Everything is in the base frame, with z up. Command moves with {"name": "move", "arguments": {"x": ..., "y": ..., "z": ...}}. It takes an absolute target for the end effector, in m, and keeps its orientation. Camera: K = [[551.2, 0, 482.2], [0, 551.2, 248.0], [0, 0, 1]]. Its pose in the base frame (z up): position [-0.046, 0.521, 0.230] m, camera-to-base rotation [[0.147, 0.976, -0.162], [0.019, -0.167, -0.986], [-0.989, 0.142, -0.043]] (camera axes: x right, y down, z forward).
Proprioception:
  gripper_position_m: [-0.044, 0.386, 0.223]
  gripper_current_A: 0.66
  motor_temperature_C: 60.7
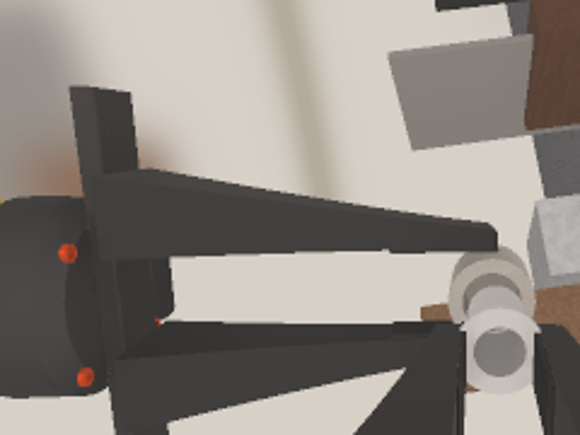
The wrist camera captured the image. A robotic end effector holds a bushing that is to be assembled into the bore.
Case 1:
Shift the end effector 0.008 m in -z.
{"name": "move", "arguments": {"x": -0.044, "y": 0.386, "z": 0.215}}
